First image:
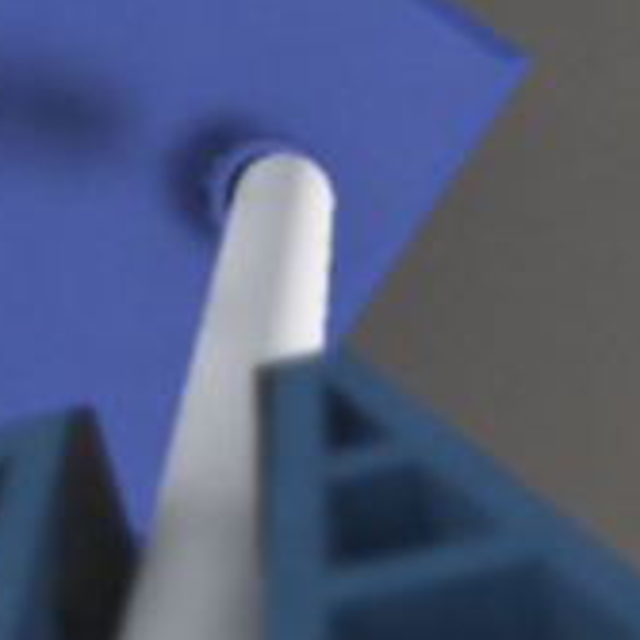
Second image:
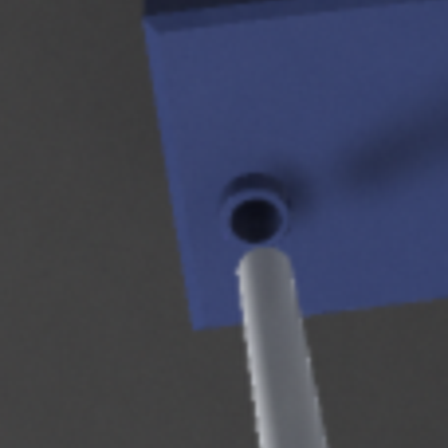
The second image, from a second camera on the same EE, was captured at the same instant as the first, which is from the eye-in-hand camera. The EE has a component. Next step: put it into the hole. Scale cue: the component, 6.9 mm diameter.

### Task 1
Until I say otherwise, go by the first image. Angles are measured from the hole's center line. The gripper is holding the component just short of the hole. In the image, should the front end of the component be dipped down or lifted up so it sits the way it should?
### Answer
down

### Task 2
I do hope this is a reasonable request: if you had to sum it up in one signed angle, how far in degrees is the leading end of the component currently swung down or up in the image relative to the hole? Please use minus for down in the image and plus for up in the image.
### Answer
+7.3°

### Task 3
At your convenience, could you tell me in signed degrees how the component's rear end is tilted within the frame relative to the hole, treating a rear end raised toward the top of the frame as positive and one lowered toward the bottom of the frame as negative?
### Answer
-7.3°

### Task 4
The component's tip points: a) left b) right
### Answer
b
